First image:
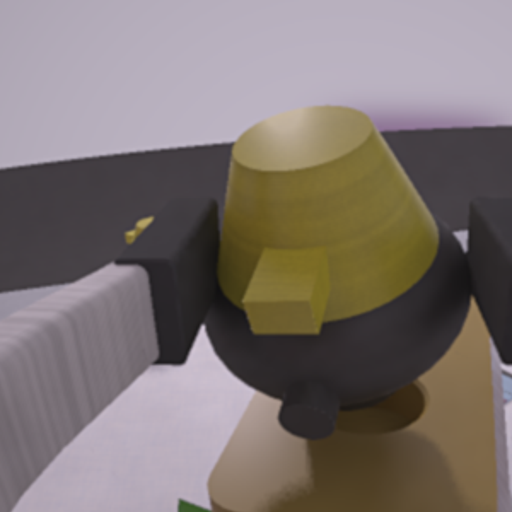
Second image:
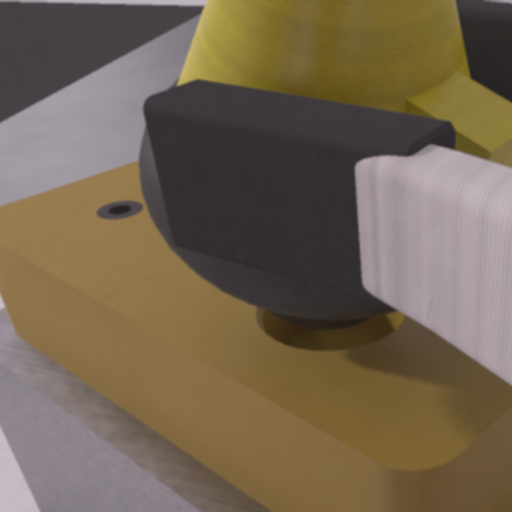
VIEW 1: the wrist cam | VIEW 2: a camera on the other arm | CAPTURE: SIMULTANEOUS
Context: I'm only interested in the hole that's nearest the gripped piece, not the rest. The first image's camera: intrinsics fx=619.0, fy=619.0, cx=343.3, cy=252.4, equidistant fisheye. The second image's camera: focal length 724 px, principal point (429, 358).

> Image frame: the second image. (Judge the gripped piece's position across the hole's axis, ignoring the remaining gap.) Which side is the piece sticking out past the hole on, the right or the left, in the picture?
left
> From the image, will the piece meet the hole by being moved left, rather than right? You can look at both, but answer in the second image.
No
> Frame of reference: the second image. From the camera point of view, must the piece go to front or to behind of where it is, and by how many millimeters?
To behind, 3.4 mm
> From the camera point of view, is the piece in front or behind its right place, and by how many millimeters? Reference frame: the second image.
In front, 3.4 mm
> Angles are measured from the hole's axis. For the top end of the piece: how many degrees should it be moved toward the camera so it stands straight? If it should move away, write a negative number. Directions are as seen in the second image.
-17°
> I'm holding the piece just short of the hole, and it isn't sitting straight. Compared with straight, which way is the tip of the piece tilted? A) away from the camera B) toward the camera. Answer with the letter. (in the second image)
A
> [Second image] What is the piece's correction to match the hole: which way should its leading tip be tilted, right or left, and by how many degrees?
Right, 7 degrees
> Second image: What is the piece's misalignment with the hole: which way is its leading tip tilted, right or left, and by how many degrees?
Left, 7 degrees
